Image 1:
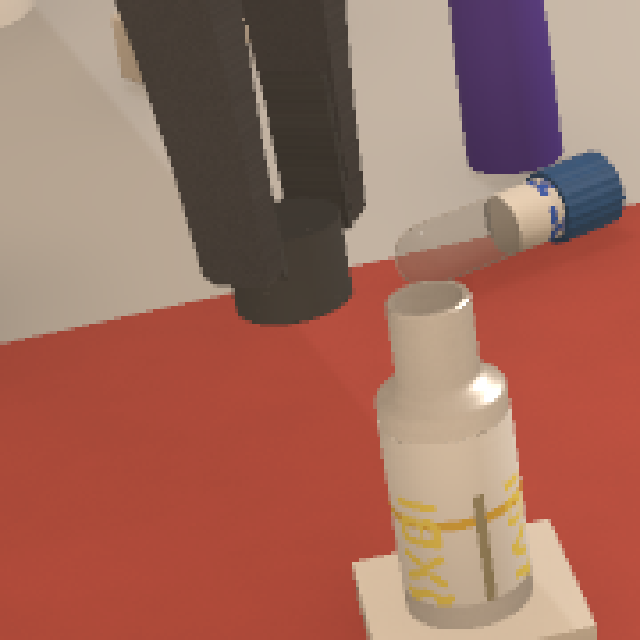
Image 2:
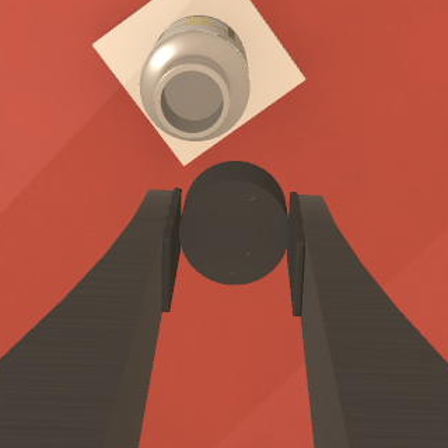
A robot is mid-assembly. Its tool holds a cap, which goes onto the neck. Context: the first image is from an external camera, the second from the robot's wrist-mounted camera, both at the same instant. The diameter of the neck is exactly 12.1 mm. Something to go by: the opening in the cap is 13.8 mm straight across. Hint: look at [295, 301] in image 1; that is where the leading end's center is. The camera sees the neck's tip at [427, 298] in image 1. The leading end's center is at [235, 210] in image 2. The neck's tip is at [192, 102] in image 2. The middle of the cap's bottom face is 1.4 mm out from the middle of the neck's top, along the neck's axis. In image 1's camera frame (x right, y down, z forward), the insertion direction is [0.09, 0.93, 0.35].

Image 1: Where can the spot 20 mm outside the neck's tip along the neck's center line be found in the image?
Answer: [408, 166]

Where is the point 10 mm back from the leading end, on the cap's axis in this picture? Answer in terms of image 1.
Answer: [283, 235]

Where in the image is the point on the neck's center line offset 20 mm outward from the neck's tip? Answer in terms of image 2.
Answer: [187, 126]

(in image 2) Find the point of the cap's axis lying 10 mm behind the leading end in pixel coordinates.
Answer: [234, 228]

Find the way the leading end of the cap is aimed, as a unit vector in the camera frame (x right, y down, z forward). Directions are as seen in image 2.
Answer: [-0.01, -0.26, 0.96]

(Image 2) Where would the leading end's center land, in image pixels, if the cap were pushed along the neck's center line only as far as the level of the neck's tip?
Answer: [235, 207]

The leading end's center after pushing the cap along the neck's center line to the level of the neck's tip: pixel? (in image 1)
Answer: [296, 310]

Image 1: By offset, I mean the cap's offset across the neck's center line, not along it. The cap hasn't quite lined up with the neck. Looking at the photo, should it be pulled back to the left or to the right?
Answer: It should be pulled back to the right.

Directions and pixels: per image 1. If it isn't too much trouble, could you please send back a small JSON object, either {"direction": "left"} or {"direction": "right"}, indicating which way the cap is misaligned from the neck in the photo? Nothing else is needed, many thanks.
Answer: {"direction": "left"}

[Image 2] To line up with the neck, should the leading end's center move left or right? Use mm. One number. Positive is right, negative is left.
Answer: -6.7
